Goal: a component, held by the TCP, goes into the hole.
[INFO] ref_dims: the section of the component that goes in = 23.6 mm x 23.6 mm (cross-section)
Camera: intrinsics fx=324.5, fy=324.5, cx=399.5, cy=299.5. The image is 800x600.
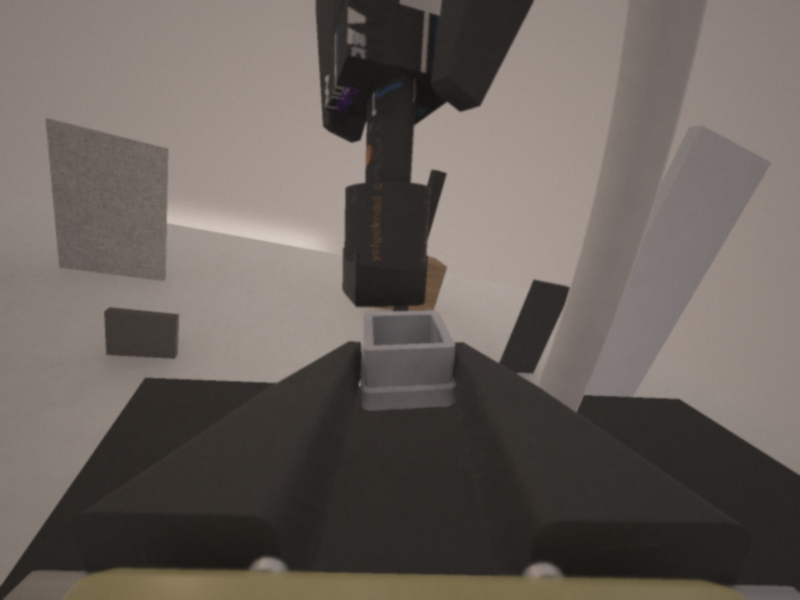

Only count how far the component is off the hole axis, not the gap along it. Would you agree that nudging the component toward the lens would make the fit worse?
Yes
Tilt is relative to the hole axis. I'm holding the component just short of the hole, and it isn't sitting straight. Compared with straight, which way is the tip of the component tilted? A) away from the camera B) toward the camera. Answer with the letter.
B
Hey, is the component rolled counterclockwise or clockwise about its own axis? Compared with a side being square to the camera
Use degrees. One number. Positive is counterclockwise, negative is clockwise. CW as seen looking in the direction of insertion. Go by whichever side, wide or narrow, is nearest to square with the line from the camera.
+17
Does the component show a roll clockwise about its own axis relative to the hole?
No
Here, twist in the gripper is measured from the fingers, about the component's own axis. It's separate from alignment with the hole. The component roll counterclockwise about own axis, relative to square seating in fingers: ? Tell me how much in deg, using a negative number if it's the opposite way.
-21
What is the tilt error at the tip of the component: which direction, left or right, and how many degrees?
Left, 3°
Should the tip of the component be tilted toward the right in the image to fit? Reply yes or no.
yes
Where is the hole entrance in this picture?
[405, 327]
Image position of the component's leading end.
[380, 298]
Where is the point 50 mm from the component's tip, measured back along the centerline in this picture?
[387, 147]
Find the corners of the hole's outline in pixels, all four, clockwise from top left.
[372, 315], [431, 313], [444, 342], [373, 344]
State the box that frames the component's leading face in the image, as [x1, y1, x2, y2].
[343, 292, 422, 307]
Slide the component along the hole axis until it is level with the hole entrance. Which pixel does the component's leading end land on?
[381, 330]
